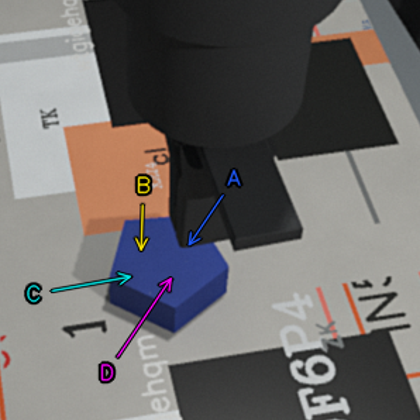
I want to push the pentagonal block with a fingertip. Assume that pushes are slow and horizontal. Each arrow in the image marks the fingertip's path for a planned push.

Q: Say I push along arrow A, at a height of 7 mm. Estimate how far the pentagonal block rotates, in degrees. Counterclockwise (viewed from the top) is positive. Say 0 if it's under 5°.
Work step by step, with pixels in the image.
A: The push goes from [223, 195] to [189, 244].
In the image, it goes mostly down.
The center of mass is at [166, 269]. Projected to the push's height, it's at [166, 275].
The push's line passes through the center of mass.
Pushing down, through the center of mass, slides it with almost no turn.
Answer: 0
